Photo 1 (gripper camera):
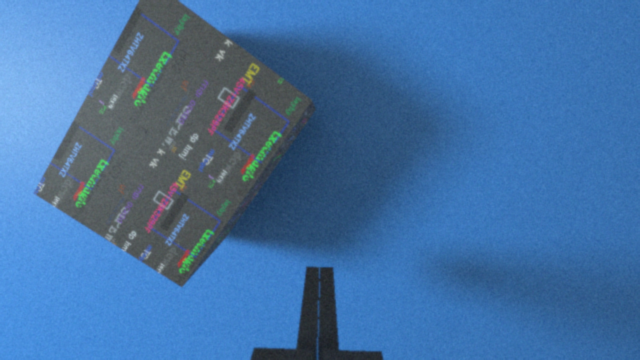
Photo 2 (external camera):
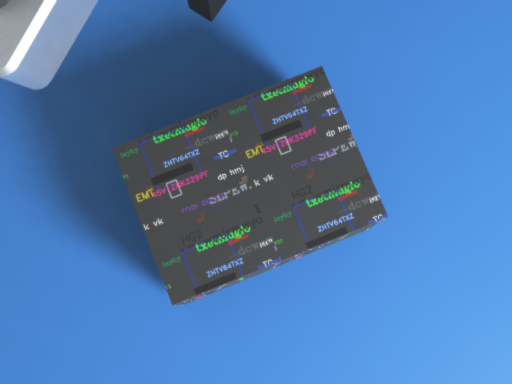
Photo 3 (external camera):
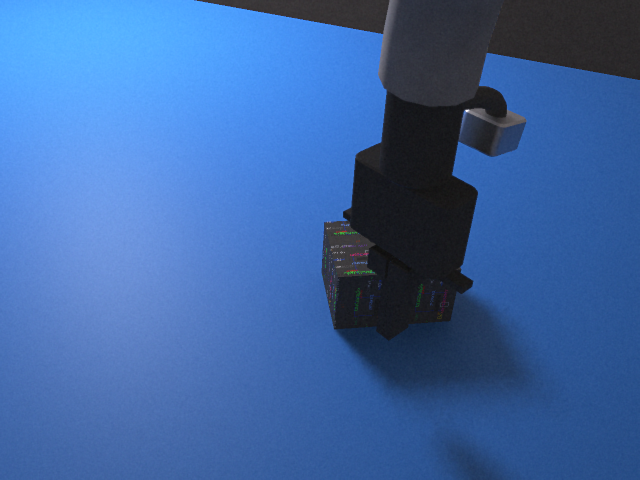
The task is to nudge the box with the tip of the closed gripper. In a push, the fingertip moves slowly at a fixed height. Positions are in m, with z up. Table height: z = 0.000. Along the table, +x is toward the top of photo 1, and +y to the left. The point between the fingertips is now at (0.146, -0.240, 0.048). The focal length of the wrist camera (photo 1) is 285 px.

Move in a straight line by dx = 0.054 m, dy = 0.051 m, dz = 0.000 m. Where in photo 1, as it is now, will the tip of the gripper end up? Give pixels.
(203, 173)

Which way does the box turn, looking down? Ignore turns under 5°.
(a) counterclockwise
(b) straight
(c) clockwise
b

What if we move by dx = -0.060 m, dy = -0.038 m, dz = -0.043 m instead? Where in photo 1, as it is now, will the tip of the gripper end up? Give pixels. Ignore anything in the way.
(377, 334)

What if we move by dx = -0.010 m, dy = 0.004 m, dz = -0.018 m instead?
(313, 284)
